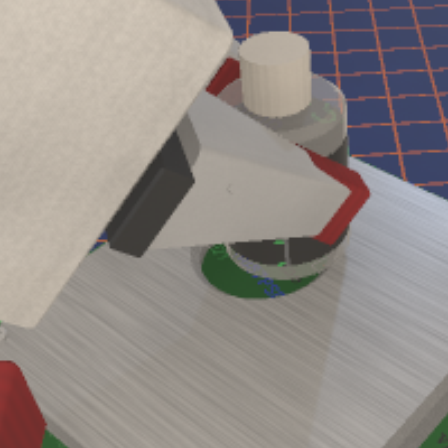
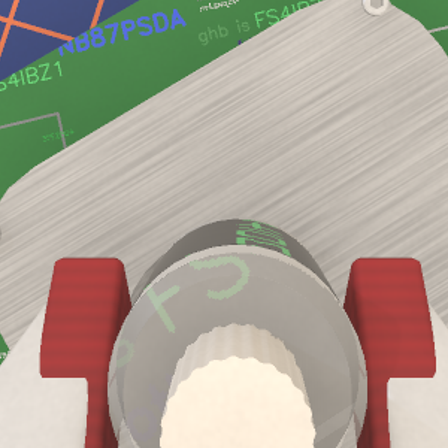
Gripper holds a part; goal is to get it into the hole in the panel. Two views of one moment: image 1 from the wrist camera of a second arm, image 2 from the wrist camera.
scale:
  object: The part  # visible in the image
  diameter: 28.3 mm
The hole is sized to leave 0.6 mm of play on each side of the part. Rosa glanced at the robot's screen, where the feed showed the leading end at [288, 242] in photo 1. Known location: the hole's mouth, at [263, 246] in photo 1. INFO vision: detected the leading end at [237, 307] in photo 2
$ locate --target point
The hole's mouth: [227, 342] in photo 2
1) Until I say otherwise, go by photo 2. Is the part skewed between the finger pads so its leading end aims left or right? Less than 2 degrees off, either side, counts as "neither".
neither
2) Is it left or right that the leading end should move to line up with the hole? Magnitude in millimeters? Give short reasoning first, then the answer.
Leading end at [237, 307], hole at [227, 342]
Gap along the axis ≈ 0.8 mm
Pushed straight in, it lands at [237, 306]
Its miss has a component of 10.2 px right
Scale that way ≈ 6.38 px/mm
Offset = 10.2 / 6.38 = 1.6 mm
So: left, 1.6 mm
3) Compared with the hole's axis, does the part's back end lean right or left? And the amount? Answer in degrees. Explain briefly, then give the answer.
Leading end at [237, 307]
50 mm back along its center line: [237, 433]
If it were straight, that would be at [237, 433]
The difference has a component of 0.0 px left
At about 10.88 px/mm, that's 0.0 / 10.88 = 0.0 mm
Its back end leans asin(0.0 / 50) = 0° that way
So: 0 degrees
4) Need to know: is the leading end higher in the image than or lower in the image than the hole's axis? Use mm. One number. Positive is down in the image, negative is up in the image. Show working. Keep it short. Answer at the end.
Leading end at [237, 307], hole at [227, 342]
Gap along the axis ≈ 0.8 mm
Pushed straight in, it lands at [237, 306]
Its miss has a component of 35.8 px up in the image
Scale that way ≈ 6.62 px/mm
Offset = 35.8 / 6.62 = 5.4 mm
So: -5.4
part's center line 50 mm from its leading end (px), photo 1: [274, 51]
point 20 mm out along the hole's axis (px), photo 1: [257, 176]
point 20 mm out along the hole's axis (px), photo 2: [225, 384]
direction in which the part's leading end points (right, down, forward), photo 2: [0.00, 0.12, 0.99]
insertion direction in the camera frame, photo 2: [0.00, 0.12, 0.99]
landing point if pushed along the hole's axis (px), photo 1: [288, 245]
